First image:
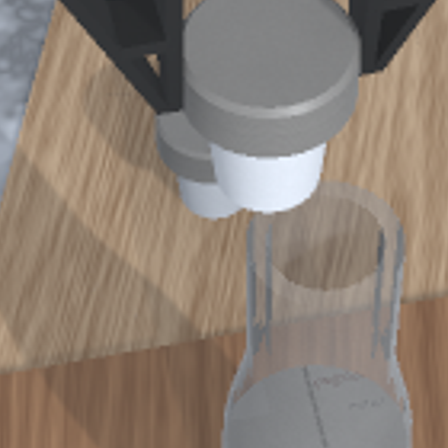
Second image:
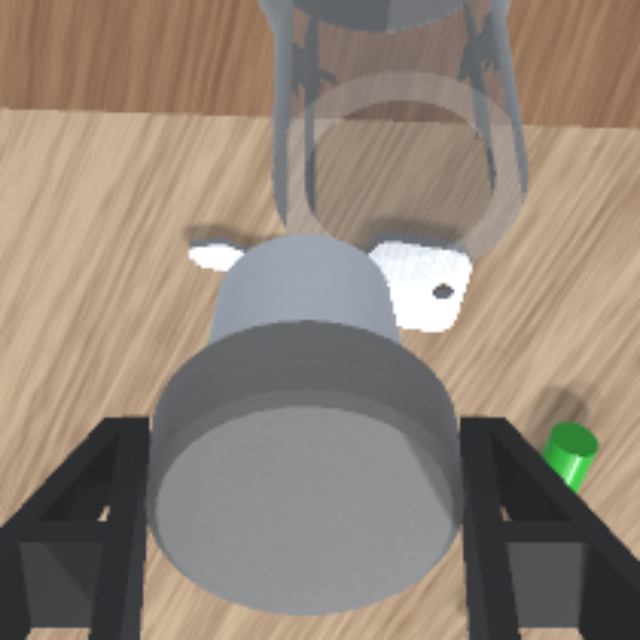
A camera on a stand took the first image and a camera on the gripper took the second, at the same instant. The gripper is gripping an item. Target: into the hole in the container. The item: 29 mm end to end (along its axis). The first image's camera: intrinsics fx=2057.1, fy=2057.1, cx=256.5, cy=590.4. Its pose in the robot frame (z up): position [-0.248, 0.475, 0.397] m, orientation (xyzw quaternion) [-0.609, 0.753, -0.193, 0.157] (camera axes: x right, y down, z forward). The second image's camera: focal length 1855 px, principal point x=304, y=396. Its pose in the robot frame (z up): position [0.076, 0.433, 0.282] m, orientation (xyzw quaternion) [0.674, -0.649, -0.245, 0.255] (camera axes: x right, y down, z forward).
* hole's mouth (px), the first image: x=325, y=242
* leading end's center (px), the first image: x=267, y=170
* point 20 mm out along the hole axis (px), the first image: x=328, y=163
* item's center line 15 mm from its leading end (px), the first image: x=268, y=106
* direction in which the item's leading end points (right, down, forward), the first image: [0.00, 0.48, 0.88]
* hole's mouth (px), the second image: x=400, y=182
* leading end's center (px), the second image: x=304, y=304
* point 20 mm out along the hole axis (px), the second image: x=408, y=300
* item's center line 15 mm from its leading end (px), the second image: x=304, y=408
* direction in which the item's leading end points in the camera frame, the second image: [0.00, -0.67, 0.75]
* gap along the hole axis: 21.0 mm
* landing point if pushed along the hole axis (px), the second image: x=304, y=179
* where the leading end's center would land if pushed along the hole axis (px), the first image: x=267, y=252
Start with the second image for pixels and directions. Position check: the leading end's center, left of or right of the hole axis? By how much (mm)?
10.0 mm left
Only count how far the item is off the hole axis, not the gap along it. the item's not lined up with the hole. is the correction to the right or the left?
to the right
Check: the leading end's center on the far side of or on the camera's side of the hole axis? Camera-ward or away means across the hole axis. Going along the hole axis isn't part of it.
camera's side
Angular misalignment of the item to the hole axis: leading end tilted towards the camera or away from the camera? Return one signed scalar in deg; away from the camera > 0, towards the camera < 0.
-0.3
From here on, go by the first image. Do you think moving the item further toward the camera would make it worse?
Yes
